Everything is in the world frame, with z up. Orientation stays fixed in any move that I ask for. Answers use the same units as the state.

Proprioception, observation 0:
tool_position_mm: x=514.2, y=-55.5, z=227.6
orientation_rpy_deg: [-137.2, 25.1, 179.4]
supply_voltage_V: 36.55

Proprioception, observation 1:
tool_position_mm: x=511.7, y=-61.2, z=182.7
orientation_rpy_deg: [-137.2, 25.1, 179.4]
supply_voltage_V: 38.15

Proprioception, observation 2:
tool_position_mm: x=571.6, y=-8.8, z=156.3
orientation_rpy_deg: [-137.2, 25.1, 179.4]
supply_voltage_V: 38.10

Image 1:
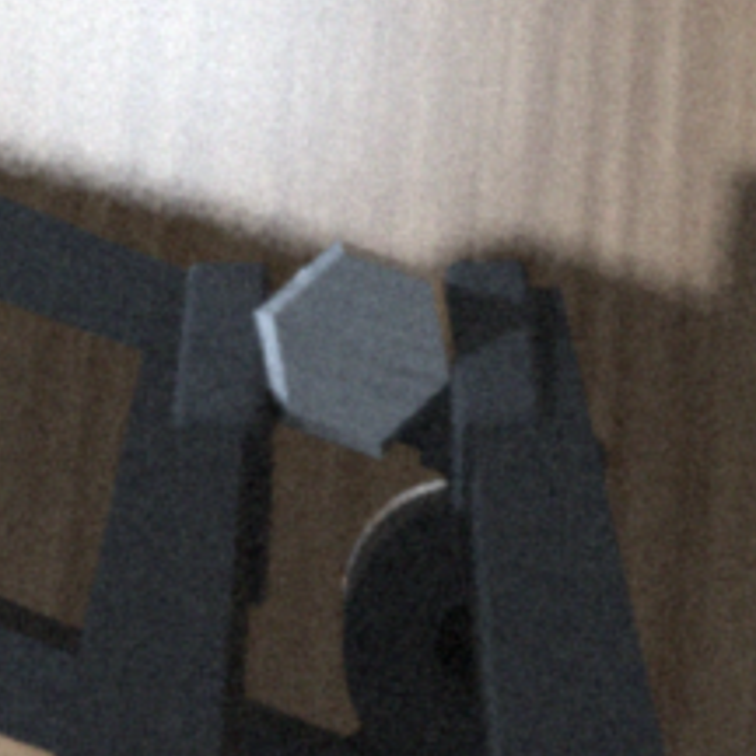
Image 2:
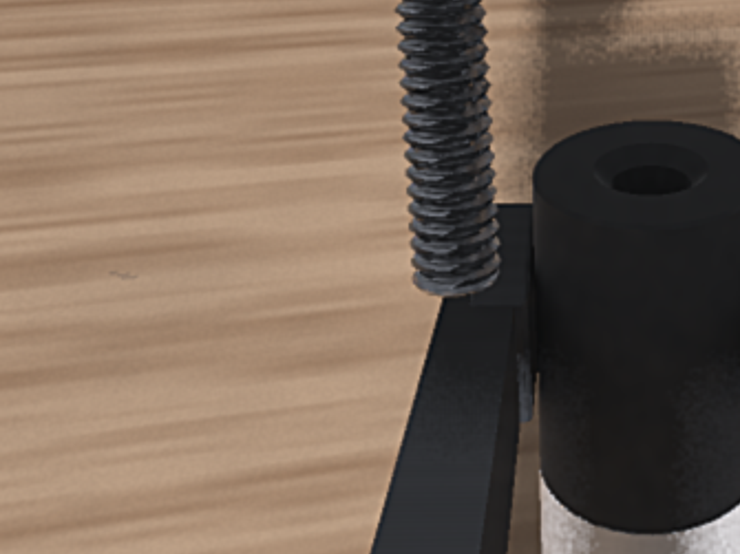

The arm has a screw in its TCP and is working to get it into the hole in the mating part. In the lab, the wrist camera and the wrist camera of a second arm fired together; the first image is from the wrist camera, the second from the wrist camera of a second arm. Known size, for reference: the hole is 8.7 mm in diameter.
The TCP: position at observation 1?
x=511.7, y=-61.2, z=182.7
